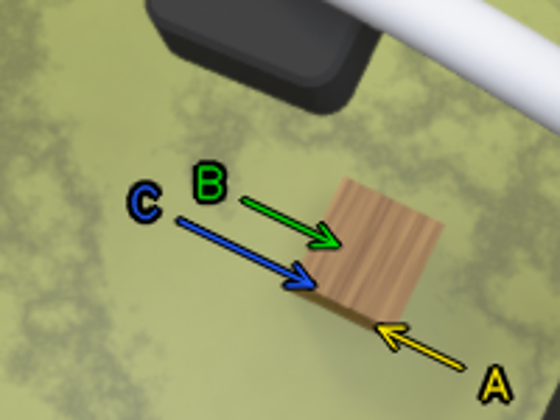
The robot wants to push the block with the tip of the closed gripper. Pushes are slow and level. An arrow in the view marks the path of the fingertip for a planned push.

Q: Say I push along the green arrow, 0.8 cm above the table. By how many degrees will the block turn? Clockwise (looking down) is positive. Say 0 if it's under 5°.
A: 0
